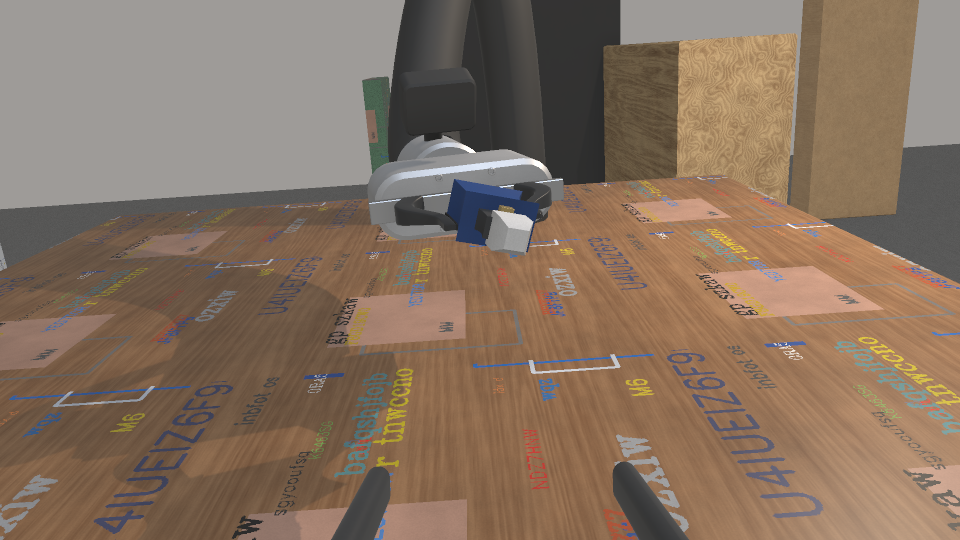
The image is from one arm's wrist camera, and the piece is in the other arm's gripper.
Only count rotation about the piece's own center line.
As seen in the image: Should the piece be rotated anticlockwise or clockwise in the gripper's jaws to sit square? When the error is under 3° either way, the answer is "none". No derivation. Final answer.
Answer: Anticlockwise

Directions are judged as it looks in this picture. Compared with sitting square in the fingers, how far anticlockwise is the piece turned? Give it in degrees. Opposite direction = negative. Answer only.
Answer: -17

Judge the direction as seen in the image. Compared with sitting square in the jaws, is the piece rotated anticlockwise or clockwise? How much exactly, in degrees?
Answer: 17° clockwise
